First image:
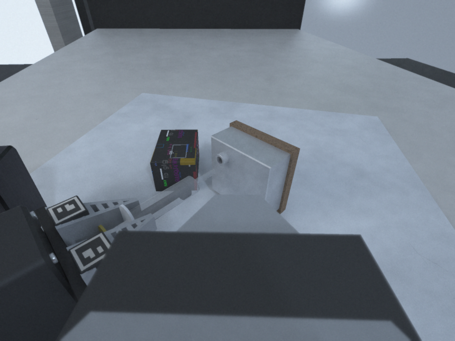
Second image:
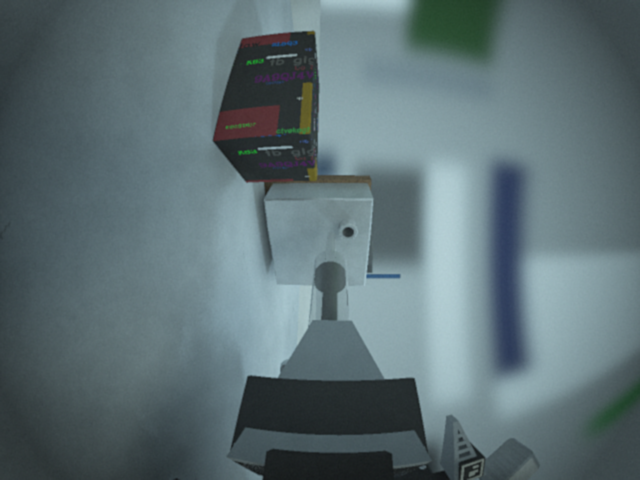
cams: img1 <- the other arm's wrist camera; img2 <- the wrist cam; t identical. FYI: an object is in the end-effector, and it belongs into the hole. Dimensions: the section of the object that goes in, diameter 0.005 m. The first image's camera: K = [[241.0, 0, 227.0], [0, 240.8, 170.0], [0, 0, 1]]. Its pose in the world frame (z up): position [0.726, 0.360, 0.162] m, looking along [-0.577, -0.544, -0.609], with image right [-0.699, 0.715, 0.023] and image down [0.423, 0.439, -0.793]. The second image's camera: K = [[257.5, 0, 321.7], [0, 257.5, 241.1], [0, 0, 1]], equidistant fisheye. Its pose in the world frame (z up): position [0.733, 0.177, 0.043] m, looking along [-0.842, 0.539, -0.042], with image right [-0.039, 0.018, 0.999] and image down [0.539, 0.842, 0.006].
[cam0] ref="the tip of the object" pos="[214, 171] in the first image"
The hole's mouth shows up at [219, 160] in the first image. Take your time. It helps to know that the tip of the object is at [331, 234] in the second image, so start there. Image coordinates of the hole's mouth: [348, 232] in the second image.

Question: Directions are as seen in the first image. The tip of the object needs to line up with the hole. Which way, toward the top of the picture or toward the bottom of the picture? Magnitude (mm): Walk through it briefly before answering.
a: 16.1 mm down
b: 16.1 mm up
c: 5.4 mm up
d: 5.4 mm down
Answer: Tip at [214, 171], hole at [219, 160]
Gap along the axis ≈ 4.8 mm
Pushed straight in, it lands at [218, 168]
Its miss has a component of 6.7 px toward the bottom of the picture
Scale that way ≈ 1.23 px/mm
Offset = 6.7 / 1.23 = 5.4 mm
=> c

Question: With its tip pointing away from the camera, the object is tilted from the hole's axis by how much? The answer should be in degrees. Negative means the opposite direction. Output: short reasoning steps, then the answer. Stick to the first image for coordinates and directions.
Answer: If it were straight, the object would be seen about 58° from end-on
It's seen about 56° from end-on
Its tail end leans 58 - 56 = 2° nearer to the camera, so its tip points further from the camera
=> 2

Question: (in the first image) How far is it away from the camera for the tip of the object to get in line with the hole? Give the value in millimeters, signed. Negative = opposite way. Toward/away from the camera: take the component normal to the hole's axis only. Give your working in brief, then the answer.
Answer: The first image: tip at [214, 171], hole at [219, 160]
The second image: tip at [331, 234], hole at [348, 232]
Let g be the gap along the axis, d the offset away from the first image's camera, and s the offset downward in the first image
s ≈ 5.4 mm
In the first image it looks 8.1 mm out along the axis: 0.82 g + 0.57 d - 0.01 s = 8.1
In the second image it looks 0.5 mm out along the axis: 0.51 g - 0.67 d + 0.54 s = 0.5
Solving: g = 4.9 mm, d = 7.3 mm
=> -7.3
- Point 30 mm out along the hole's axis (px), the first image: [190, 176]
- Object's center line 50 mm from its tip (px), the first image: [163, 202]
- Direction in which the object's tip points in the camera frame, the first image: [0.67, -0.44, 0.59]
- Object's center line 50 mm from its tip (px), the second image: [329, 310]
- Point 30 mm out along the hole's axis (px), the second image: [351, 267]
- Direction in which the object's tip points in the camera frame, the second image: [0.04, -0.57, 0.82]
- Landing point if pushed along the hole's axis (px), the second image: [331, 230]
